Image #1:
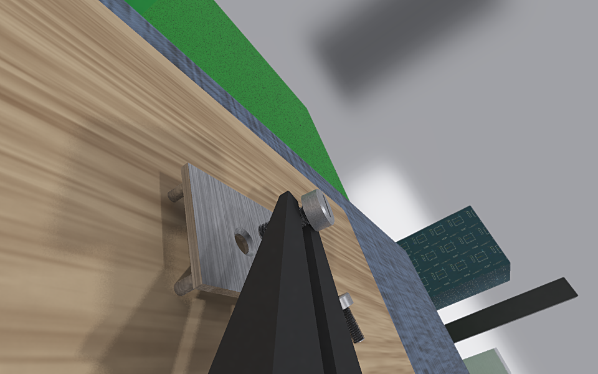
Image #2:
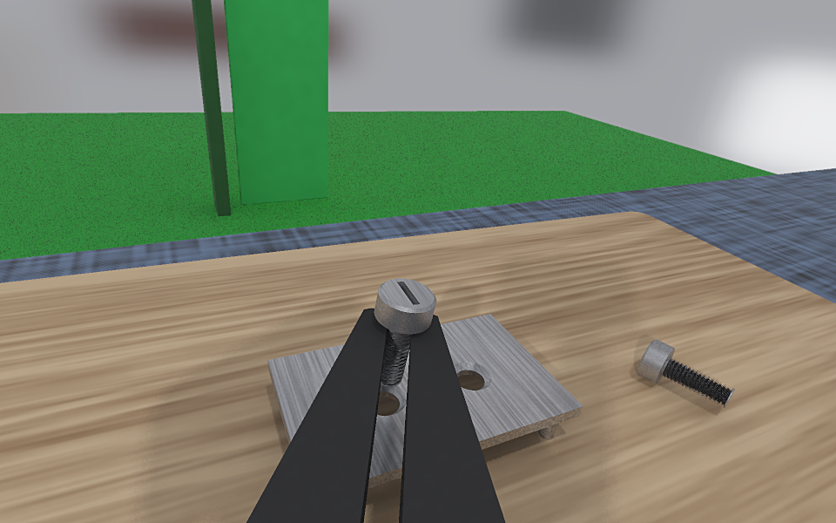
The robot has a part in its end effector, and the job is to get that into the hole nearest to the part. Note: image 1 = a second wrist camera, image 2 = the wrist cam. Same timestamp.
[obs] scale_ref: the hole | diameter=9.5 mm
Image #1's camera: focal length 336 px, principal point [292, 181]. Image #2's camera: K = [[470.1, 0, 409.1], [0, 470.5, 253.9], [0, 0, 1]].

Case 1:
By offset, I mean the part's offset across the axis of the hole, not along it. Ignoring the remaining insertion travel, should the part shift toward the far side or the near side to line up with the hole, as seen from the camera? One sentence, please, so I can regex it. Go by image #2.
It should shift toward the far side.
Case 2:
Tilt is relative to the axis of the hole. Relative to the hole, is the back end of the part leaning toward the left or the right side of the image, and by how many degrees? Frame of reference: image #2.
Toward the right side, 6 degrees
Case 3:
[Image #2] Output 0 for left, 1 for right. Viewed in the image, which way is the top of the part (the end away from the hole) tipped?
1
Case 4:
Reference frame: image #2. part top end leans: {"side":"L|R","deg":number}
{"side":"R","deg":6}
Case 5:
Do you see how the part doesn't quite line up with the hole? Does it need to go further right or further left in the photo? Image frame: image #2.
It needs to go further left.
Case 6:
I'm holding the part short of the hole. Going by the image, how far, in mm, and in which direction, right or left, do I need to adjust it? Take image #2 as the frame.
1 mm, left
